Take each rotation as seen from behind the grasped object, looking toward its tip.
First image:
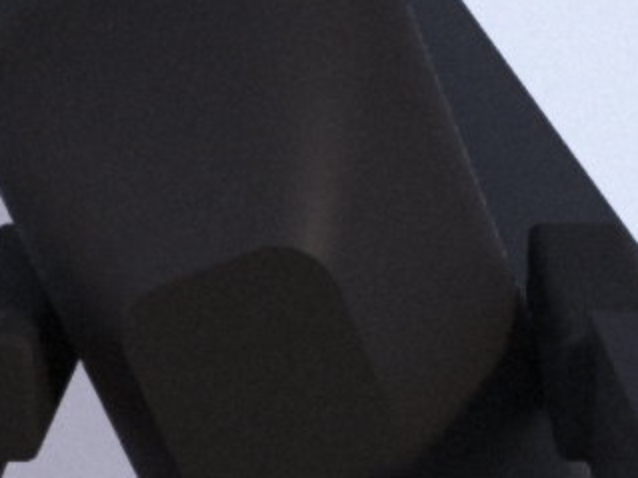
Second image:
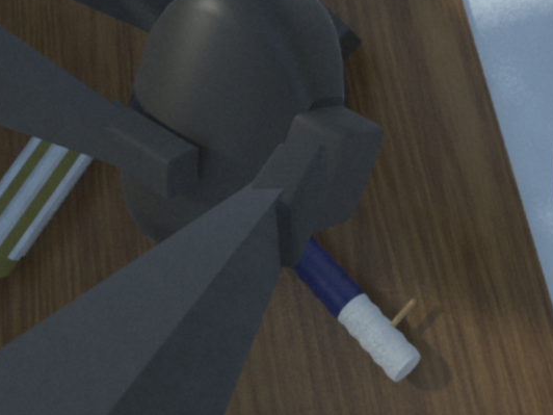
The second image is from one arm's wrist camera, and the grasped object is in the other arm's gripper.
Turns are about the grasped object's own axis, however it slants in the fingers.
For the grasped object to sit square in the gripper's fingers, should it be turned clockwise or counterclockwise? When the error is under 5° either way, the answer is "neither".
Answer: clockwise
